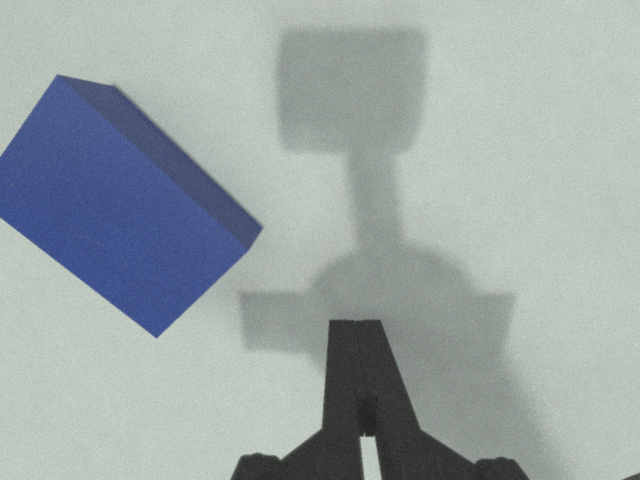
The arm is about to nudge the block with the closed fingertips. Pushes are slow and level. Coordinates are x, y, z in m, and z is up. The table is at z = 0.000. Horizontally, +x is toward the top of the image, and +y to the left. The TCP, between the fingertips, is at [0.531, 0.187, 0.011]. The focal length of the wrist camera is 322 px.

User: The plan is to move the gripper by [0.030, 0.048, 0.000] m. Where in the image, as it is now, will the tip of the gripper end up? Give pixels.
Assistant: [206, 254]

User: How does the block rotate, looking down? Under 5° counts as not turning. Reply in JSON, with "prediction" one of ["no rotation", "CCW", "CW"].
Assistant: {"prediction": "no rotation"}

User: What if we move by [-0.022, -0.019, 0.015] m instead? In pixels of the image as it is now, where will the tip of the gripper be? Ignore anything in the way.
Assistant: [414, 423]

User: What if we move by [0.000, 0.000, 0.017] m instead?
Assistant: [358, 369]

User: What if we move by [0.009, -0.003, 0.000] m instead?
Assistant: [364, 314]

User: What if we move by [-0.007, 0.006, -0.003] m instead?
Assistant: [336, 347]
